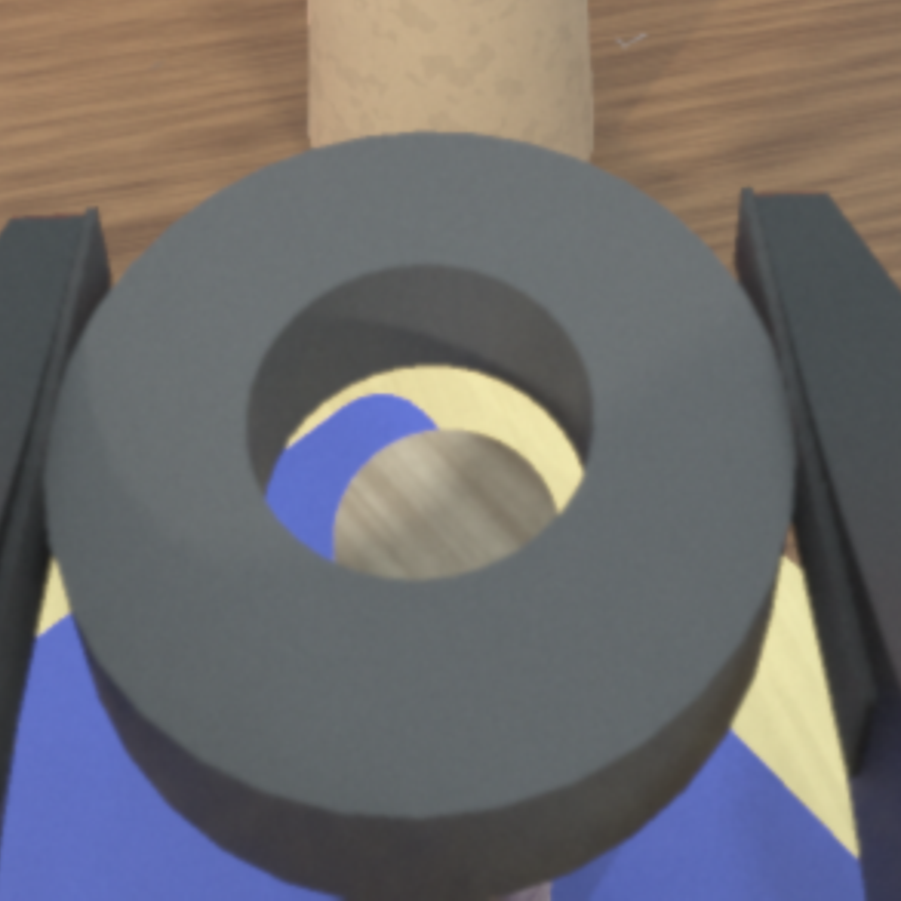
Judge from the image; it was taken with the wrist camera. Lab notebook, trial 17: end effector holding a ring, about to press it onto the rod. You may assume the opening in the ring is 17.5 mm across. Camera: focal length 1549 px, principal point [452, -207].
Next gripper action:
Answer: It's lined up and straight, so guide it straight on.
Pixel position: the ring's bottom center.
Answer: [426, 510]
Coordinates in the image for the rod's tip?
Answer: [447, 531]
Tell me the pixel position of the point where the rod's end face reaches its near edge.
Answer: [453, 647]
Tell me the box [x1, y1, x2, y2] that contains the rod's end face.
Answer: [333, 429, 560, 647]
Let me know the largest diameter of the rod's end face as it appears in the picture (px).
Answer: 228
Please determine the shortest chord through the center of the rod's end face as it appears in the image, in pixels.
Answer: 217
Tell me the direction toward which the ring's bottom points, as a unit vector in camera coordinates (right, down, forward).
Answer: [0.03, 0.82, 0.57]
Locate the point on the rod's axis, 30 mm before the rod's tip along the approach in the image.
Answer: [429, 147]
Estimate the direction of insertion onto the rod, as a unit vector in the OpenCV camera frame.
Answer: [0.02, 0.82, 0.57]
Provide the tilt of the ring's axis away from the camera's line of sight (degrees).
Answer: 30
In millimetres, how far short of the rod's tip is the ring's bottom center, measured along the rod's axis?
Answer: 1.9 mm
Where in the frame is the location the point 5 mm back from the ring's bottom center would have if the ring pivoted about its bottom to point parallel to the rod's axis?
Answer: [423, 455]
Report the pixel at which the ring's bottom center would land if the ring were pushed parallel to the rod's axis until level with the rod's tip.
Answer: [427, 529]
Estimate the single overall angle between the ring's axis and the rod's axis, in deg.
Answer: 0
